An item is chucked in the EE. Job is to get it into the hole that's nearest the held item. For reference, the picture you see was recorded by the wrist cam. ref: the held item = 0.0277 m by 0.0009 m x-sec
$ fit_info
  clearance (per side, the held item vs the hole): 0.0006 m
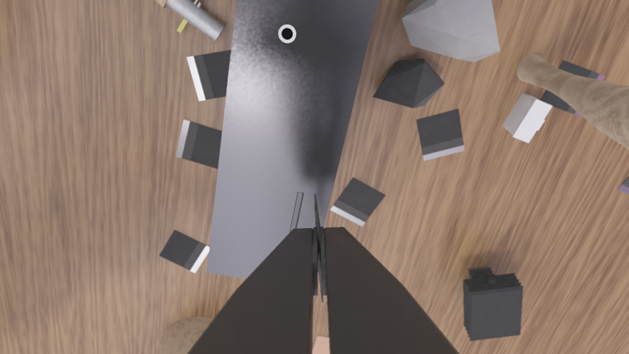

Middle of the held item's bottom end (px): (316, 227)
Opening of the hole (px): (294, 222)
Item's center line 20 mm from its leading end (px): (319, 250)
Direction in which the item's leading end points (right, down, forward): [-0.05, -0.29, 0.96]
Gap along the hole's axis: 13.6 mm
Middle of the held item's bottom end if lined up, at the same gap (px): (293, 241)
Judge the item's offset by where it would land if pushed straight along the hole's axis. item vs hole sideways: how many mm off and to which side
8.8 mm, right
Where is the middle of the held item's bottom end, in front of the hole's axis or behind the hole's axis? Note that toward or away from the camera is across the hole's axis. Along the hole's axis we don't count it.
In front
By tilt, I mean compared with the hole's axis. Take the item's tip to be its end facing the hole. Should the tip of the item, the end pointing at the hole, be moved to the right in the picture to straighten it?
Yes
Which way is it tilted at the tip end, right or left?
left
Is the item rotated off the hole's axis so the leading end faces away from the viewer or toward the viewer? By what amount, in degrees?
9.5° away
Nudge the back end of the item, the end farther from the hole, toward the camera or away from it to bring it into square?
Away from it
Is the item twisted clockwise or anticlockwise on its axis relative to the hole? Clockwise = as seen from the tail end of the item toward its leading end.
Anticlockwise
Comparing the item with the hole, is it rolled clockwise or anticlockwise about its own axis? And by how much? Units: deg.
13.3° anticlockwise
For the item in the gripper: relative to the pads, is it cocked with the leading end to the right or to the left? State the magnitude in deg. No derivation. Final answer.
2.9° left
